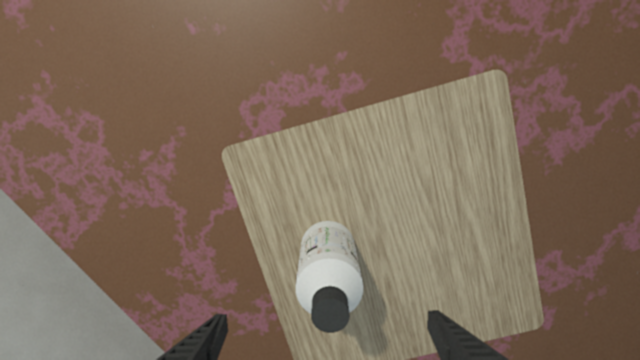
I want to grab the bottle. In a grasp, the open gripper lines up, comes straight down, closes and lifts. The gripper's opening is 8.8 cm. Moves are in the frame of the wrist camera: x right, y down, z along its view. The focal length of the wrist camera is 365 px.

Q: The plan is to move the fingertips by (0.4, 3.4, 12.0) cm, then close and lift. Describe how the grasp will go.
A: It's held firmly, and lifts cleanly.
